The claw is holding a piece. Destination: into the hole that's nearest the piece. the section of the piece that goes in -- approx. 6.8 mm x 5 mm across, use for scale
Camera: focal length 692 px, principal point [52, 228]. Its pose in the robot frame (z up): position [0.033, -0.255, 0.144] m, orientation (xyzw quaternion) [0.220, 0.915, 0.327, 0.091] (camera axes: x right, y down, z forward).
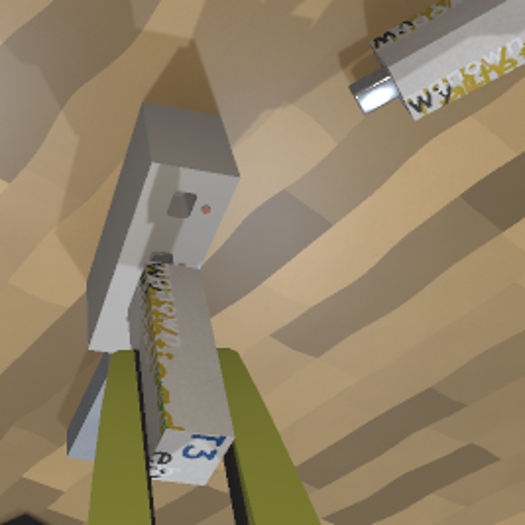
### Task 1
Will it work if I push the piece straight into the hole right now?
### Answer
Yes. It's lined up and straight, so guide it straight in.

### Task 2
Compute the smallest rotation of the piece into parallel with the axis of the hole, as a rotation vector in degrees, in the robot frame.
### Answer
[0, 0, 0]

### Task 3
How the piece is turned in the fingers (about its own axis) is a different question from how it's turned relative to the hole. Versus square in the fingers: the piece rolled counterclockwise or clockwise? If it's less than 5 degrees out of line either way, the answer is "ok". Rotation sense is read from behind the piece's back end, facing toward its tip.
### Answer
Clockwise

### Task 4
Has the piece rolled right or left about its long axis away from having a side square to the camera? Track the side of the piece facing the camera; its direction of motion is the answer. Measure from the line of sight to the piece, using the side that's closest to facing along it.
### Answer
Right

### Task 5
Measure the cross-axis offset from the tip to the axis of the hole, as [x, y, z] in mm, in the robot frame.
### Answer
[0.0, -0.1, 0.0]
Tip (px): [159, 265]
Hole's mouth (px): [159, 263]
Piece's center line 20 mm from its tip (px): [168, 331]
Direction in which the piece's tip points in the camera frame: [0.02, -0.64, 0.77]
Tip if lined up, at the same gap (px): [159, 265]
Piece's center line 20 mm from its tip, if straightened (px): [168, 331]
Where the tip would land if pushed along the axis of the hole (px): [158, 263]
